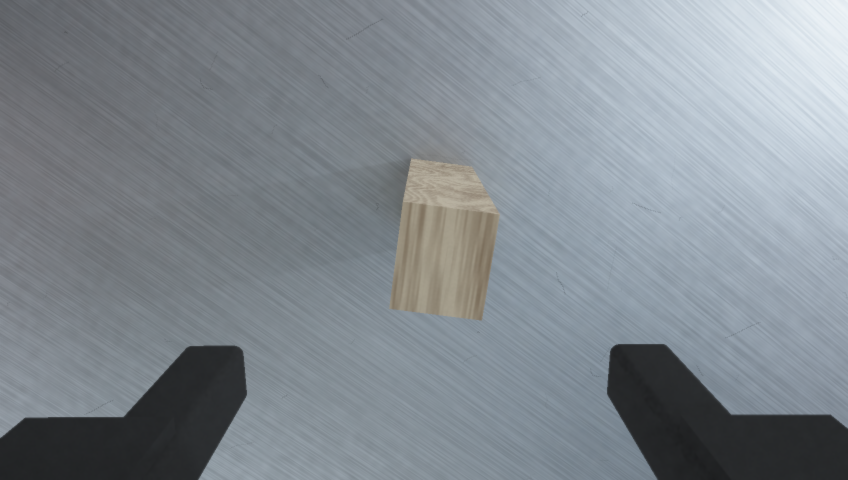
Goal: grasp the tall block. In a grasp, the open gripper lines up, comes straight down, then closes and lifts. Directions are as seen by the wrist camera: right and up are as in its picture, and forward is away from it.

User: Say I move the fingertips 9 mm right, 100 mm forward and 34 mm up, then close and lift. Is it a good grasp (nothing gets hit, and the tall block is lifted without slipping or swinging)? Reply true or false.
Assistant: true

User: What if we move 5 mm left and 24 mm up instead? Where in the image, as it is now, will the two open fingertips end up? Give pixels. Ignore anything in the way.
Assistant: [221, 250] and [580, 248]

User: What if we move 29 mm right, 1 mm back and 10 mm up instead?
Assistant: [393, 320] and [755, 318]

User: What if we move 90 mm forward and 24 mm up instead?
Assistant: [322, 245] and [528, 244]

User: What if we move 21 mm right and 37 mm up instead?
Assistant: [353, 185] and [713, 183]

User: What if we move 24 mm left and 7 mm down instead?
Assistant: [127, 406] and [486, 405]

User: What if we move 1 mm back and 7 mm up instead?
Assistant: [245, 335] and [608, 333]

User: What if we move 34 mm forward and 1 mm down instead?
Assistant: [286, 345] and [566, 344]

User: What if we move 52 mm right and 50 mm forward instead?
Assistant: [481, 332] and [734, 331]
